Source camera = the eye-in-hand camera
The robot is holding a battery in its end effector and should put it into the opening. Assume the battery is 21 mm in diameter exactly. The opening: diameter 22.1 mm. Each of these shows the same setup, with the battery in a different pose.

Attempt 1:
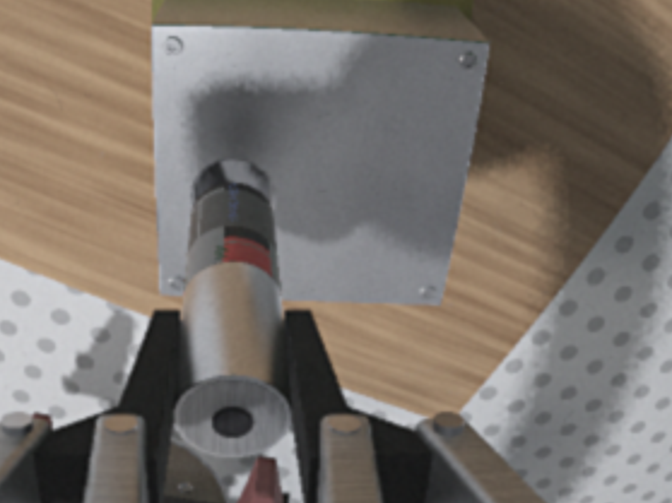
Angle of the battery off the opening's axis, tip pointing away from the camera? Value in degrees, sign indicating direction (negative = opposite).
0
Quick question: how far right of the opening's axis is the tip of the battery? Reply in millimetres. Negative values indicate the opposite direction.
0.1
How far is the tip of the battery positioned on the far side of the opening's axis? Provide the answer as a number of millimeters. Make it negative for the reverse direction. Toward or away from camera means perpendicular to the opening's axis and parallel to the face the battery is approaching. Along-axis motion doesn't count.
-6.4
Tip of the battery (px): (232, 218)
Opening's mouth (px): (233, 196)
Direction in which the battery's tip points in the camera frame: [0.00, -0.54, 0.84]

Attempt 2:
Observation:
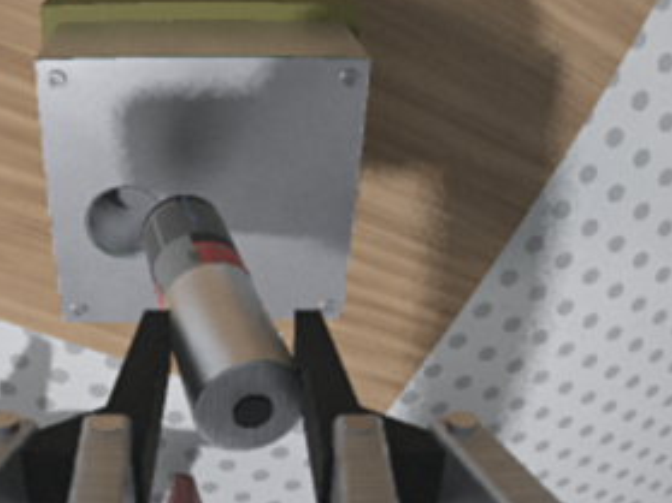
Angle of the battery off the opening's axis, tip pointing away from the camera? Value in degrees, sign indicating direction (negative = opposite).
4
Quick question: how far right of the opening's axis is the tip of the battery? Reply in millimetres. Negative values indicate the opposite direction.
15.2
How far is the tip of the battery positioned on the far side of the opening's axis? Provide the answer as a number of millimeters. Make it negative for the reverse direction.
-12.1
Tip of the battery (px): (182, 231)
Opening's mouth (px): (126, 223)
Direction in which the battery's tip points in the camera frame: [-0.23, -0.46, 0.86]

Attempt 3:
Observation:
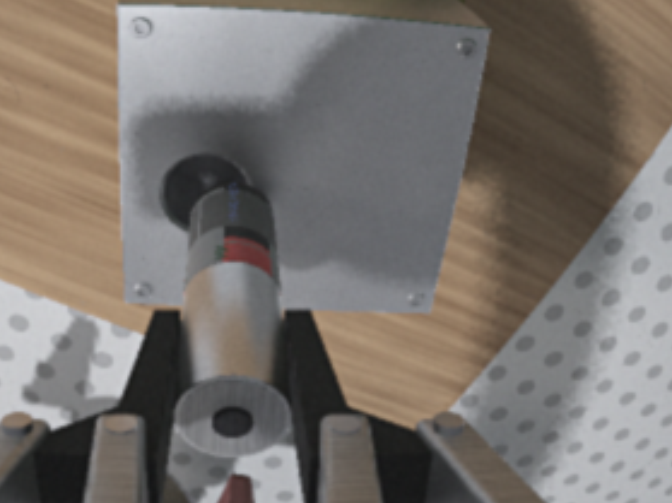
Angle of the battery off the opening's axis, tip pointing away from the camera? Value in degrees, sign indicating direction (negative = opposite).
0
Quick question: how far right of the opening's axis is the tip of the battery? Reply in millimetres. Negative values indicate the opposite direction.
6.7
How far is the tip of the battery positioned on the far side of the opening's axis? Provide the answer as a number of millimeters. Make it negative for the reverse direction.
3.1
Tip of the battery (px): (232, 218)
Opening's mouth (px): (206, 195)
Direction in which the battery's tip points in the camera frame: [0.00, -0.54, 0.84]

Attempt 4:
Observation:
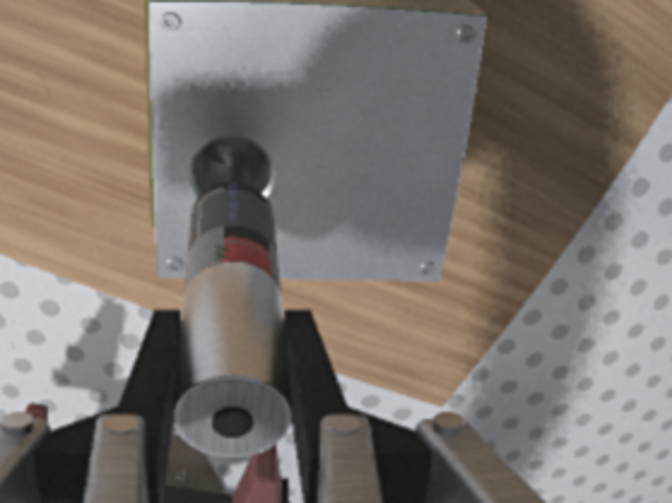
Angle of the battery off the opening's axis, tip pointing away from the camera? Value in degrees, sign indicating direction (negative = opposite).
0
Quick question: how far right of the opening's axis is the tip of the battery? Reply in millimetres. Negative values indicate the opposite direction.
0.0
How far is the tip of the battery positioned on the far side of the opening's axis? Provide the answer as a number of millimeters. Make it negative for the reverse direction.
0.0
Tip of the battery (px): (232, 218)
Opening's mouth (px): (232, 174)
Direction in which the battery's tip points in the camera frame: [0.00, -0.54, 0.84]

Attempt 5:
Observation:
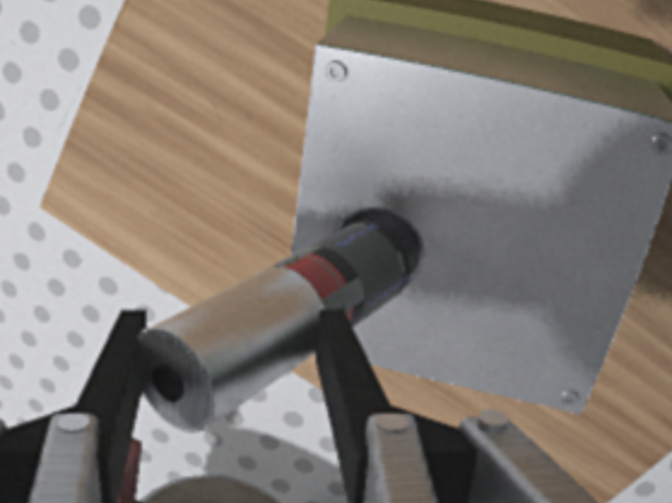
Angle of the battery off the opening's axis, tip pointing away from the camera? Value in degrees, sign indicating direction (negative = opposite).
0
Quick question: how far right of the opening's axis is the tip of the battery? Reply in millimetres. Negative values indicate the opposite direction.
-0.2
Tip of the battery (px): (372, 261)
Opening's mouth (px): (377, 251)
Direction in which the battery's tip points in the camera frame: [0.65, -0.30, 0.70]

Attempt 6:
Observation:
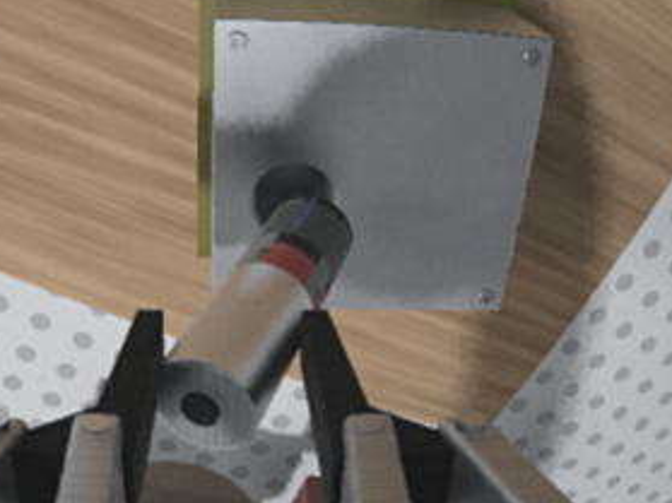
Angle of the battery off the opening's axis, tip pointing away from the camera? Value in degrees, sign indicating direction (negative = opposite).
5
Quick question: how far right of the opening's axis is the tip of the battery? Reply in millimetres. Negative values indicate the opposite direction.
3.1
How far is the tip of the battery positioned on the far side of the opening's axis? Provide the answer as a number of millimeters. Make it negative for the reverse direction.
0.7
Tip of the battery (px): (312, 232)
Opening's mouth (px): (294, 201)
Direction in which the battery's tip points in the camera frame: [0.37, -0.46, 0.81]

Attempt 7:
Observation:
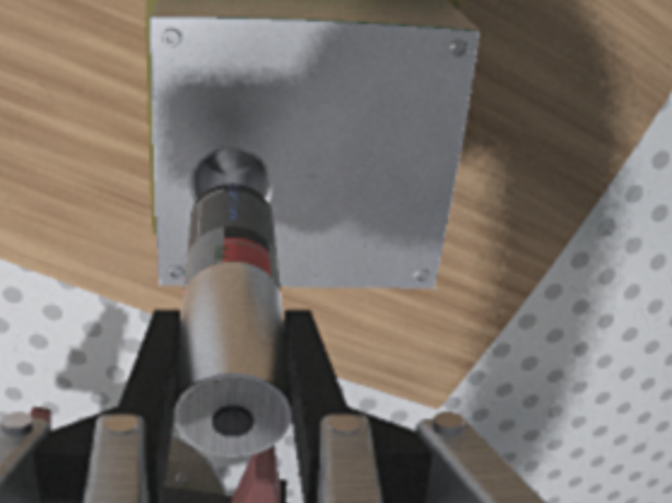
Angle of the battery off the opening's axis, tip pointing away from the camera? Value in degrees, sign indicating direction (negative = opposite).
1
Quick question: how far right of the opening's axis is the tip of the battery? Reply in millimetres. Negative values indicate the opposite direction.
0.1
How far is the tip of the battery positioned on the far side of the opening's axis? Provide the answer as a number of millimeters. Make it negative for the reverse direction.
-4.8
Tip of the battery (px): (231, 219)
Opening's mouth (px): (231, 185)
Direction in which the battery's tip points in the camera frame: [0.00, -0.53, 0.85]

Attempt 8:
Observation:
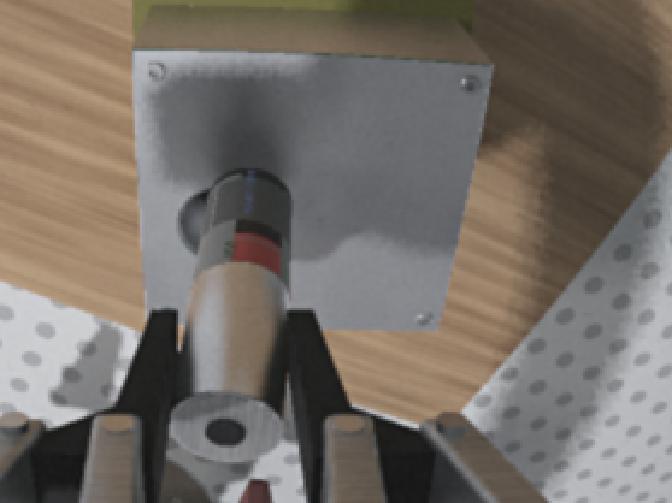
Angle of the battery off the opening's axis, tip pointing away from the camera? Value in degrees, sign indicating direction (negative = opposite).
-5
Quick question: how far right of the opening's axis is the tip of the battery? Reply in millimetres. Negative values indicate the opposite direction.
7.1
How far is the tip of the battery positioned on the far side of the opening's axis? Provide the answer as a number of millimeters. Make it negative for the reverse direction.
-13.5
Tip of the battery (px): (250, 202)
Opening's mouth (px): (221, 226)
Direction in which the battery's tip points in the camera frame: [0.08, -0.62, 0.78]
